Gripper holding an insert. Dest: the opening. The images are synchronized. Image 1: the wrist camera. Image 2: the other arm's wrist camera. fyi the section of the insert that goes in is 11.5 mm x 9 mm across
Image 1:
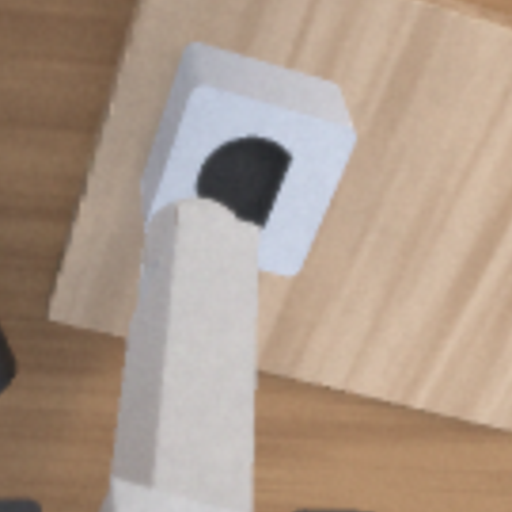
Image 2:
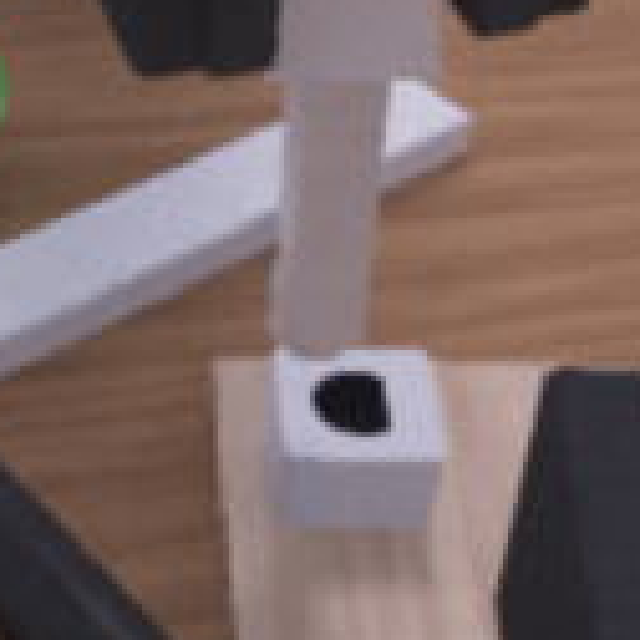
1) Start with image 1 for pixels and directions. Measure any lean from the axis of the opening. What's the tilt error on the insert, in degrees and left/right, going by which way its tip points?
8° right
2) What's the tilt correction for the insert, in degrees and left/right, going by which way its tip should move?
8° left
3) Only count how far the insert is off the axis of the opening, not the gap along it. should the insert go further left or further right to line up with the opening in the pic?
further right
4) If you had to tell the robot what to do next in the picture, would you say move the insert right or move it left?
I'd say move it right.
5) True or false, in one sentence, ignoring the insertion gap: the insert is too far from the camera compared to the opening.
False, it is not too far from the camera.
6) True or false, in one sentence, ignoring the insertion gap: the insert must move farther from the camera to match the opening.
True, it must move farther from the camera.
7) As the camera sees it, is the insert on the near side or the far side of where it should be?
the near side
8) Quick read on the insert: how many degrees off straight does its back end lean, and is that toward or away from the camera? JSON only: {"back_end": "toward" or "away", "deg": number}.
{"back_end": "away", "deg": 6}
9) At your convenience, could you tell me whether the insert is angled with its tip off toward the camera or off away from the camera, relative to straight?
Toward
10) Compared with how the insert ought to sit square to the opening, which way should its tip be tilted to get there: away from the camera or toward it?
Away from the camera
